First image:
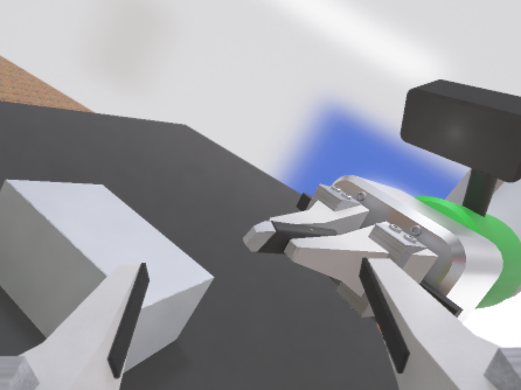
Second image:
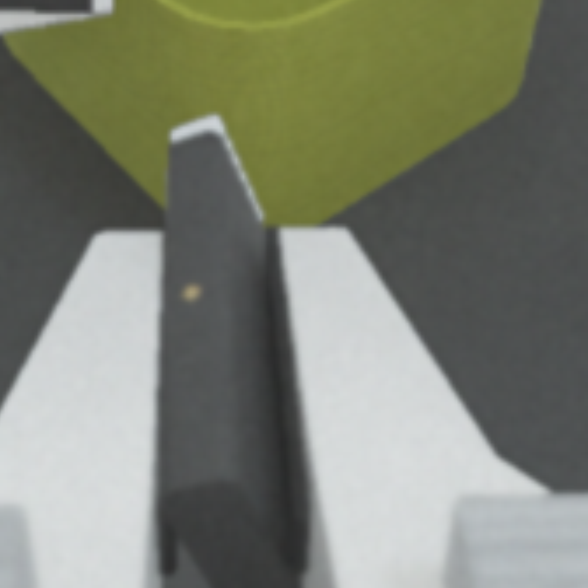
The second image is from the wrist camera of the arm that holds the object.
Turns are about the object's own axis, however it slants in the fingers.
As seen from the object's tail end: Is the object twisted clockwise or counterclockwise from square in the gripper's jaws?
counterclockwise
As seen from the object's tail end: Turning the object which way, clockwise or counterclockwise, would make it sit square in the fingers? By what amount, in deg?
19° clockwise
